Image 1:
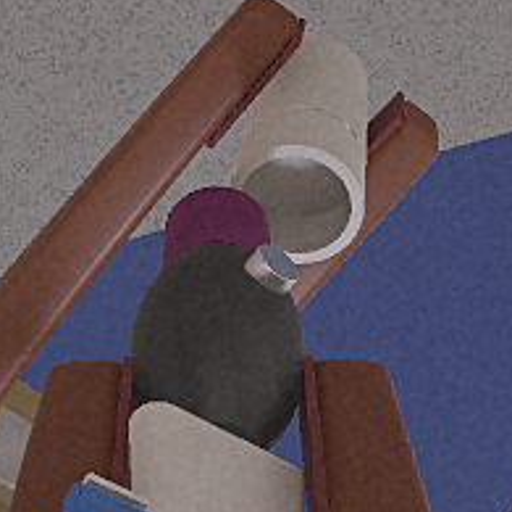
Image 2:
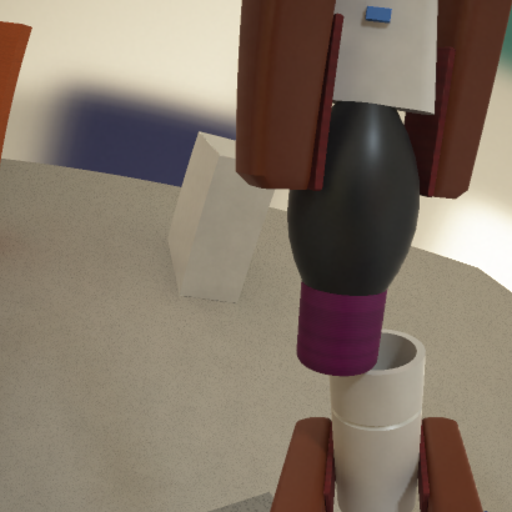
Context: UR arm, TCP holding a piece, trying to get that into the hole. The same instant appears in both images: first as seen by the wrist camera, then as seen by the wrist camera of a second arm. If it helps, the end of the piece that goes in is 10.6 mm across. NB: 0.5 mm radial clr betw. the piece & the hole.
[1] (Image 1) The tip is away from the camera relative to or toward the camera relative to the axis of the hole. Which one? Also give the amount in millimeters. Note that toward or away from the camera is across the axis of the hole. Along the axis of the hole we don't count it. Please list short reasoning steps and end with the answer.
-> Image 1: tip at (216, 228), hole at (295, 206)
Image 2: tip at (336, 358), hole at (376, 349)
Let g be the gap along the axis, d the offset away from image 1's camera, and s the offset to the right in image 1
s ≈ -7.4 mm
In image 1 it looks 3.4 mm out along the axis: 0.52 g + 0.85 d + 0.06 s = 3.4
In image 2 it looks -1.1 mm out along the axis: 0.88 g - 0.42 d + 0.2 s = -1.1
Solving: g = 2.0 mm, d = 3.3 mm
So: away, 3.3 mm

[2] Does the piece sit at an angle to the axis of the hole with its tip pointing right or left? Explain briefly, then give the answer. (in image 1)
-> Tip at (216, 228)
30 mm back along its center line: (218, 436)
If it were straight, that would be at (163, 430)
The difference has a component of 55.4 px right
At about 12.63 px/mm, that's 55.4 / 12.63 = 4.4 mm
Its back end leans asin(4.4 / 30) = 8° that way, so its tip points left
So: left
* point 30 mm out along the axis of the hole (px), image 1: (264, 403)
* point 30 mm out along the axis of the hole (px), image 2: (376, 133)
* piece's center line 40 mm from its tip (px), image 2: (375, 38)
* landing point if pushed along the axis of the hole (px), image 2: (337, 371)
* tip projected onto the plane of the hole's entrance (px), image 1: (219, 217)
